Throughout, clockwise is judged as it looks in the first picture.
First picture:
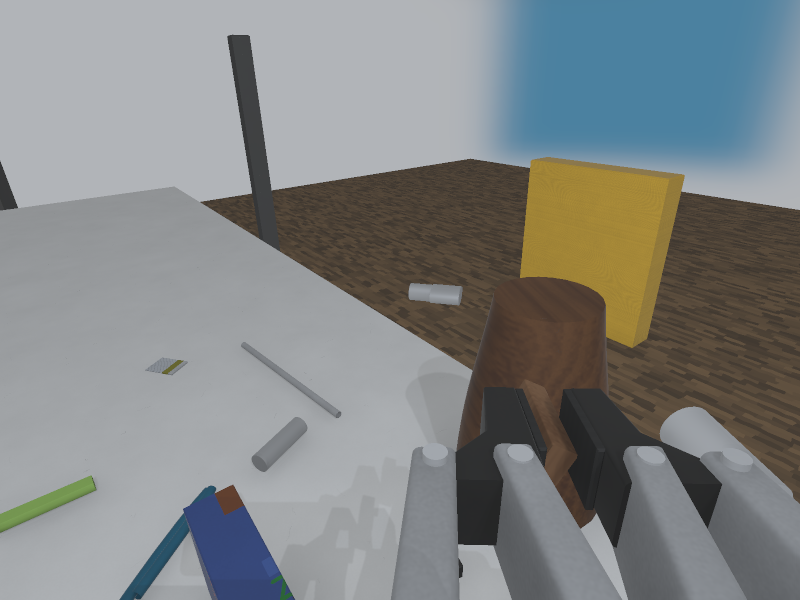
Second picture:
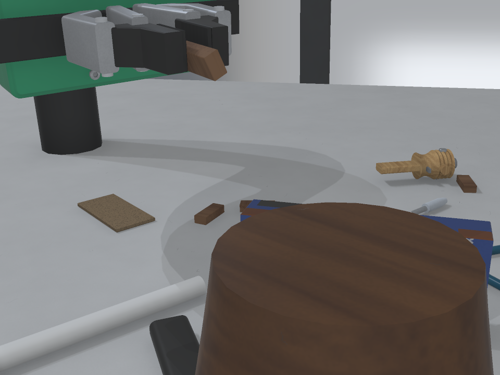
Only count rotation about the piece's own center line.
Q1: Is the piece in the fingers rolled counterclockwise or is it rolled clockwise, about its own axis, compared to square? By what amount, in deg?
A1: Clockwise, 24°
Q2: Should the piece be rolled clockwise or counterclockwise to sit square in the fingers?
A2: Counterclockwise
